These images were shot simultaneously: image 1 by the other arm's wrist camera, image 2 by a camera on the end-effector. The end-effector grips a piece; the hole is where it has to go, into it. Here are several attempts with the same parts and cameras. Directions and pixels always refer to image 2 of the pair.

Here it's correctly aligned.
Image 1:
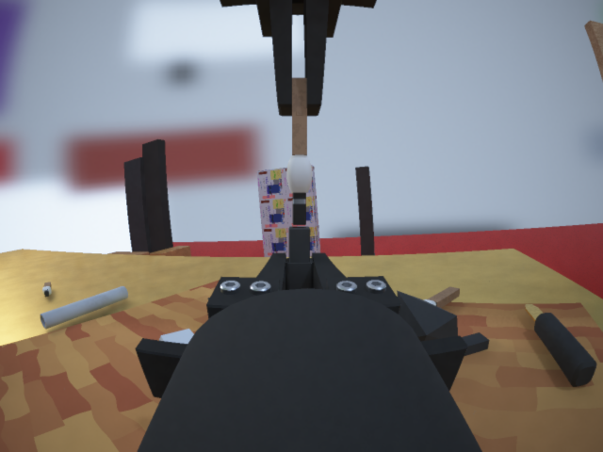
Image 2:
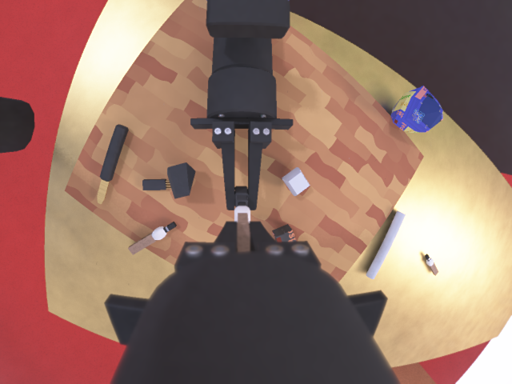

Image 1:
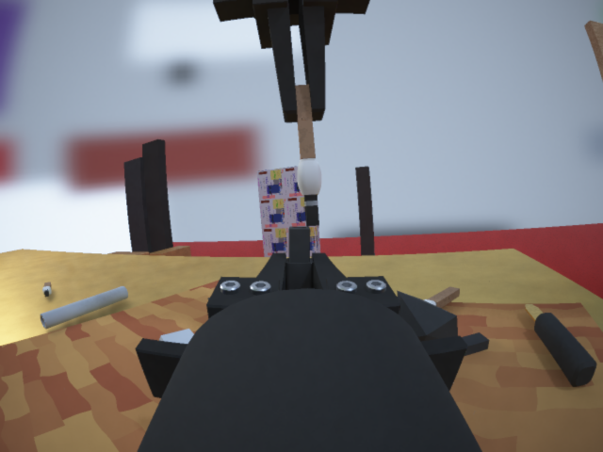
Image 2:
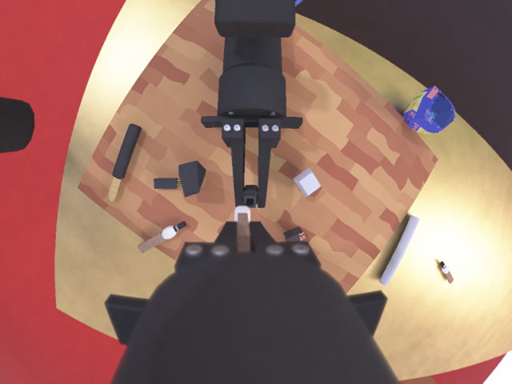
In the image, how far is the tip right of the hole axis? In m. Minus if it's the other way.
-0.006

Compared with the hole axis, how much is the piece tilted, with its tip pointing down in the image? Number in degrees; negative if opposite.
-3

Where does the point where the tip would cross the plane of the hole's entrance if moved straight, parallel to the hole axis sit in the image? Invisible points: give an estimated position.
(241, 206)

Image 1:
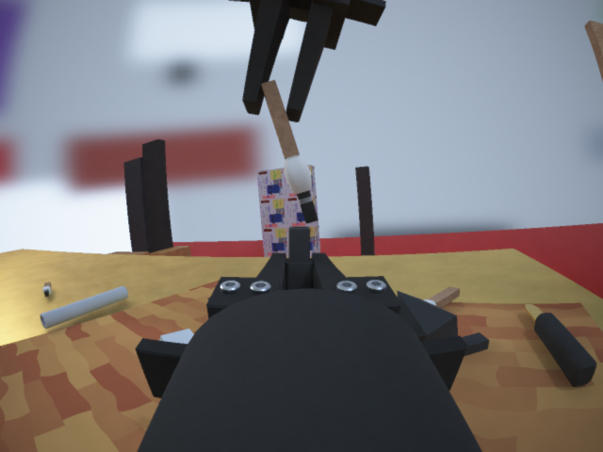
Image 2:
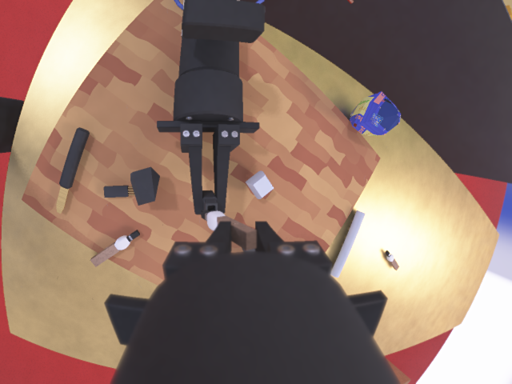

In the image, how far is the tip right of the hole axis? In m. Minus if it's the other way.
-0.006

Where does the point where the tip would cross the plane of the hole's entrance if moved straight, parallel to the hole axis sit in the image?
(204, 213)

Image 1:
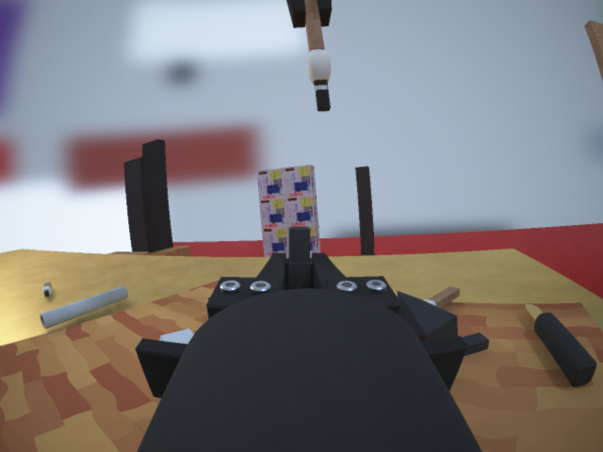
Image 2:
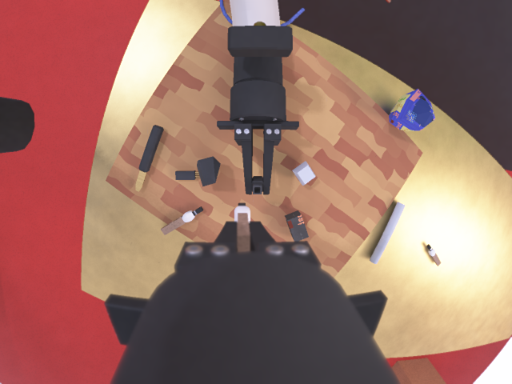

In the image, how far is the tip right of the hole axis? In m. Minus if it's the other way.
-0.011

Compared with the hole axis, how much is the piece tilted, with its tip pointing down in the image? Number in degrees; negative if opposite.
0

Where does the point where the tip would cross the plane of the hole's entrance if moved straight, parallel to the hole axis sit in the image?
(245, 189)
